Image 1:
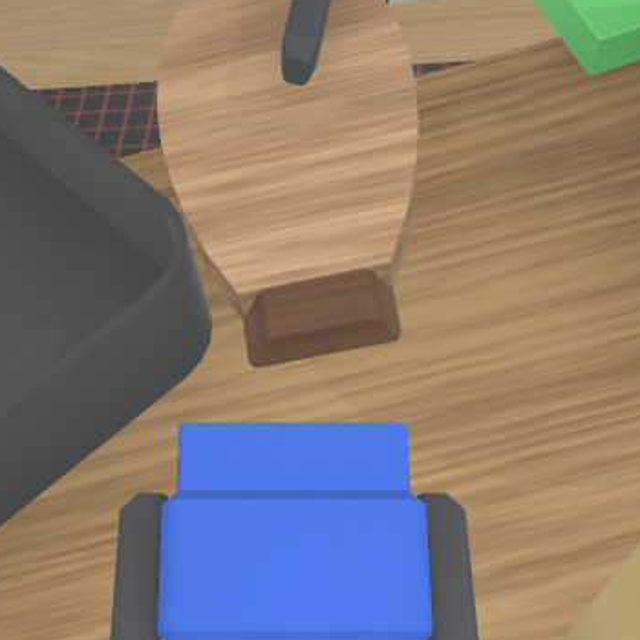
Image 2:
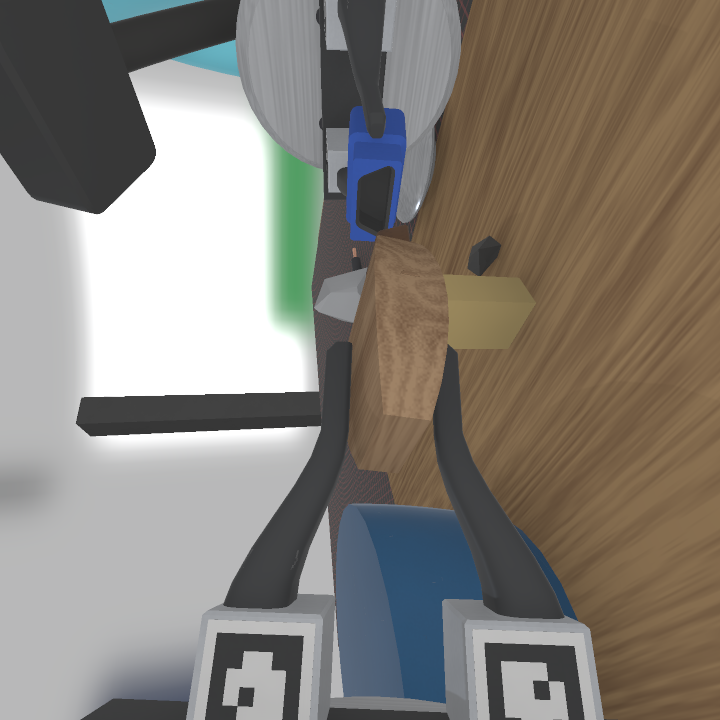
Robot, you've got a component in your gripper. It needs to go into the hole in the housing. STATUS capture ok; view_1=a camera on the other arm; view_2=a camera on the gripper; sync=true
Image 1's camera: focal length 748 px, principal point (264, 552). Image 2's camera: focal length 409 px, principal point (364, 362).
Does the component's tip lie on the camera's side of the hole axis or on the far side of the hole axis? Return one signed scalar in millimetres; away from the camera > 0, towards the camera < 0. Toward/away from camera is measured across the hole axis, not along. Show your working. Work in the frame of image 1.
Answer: Image 1: tip at (323, 342), hole at (291, 444)
Image 2: tip at (384, 255), hole at (373, 204)
Let g be the gap along the axis, d the offset away from image 1's camera, and s the offset to the right in image 1
s ≈ 4.0 mm
In image 1 it looks 12.4 mm out along the axis: 0.93 g - 0.38 d + 0.01 s = 12.4
In image 2 it looks 2.8 mm across the axis (right is positive): 0.99 d - 0.14 s = 2.8
Solving: g = 14.7 mm, d = 3.4 mm
Answer: +3.4
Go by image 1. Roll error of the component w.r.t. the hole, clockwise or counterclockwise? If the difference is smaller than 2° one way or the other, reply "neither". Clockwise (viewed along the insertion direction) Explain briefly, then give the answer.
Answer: Across its tip, its midline runs from (250, 356) to (398, 327)
Matched to the hole, that would run from (249, 350) to (397, 333)
So it's rolled about 9° clockwise
Answer: clockwise
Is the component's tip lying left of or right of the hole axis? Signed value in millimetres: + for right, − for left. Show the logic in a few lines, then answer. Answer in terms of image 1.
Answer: Tip at (323, 342), hole at (291, 444)
Gap along the axis ≈ 14.7 mm
Pushed straight in, it lands at (325, 454)
Its miss has a component of 34.4 px right
Scale that way ≈ 8.61 px/mm
Offset = 34.4 / 8.61 = 4.0 mm
Answer: +4.0
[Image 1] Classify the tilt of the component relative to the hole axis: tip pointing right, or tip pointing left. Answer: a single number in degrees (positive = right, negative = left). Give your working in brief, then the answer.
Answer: Tip at (323, 342)
50 mm back along its center line: (269, 20)
If it were straight, that would be at (316, 18)
The difference has a component of 46.7 px left
At about 7.19 px/mm, that's 46.7 / 7.19 = 6.5 mm
Its tail end leans asin(6.5 / 50) = 7° that way, so its tip points right
Answer: +7
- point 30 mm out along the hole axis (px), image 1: (289, 218)
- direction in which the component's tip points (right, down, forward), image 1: [0.13, 0.96, -0.24]
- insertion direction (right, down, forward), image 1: [0.00, 0.97, -0.24]
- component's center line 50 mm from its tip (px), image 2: (390, 422)
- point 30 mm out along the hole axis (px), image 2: (373, 287)
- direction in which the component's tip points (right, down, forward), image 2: [0.01, -0.75, 0.66]
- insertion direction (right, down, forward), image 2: [0.02, -0.83, 0.55]
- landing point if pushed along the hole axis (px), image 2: (383, 218)
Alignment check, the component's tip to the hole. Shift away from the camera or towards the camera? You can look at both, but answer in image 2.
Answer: towards
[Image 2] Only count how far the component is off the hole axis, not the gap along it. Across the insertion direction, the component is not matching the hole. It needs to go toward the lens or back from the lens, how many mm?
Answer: Toward the lens, 4.5 mm.
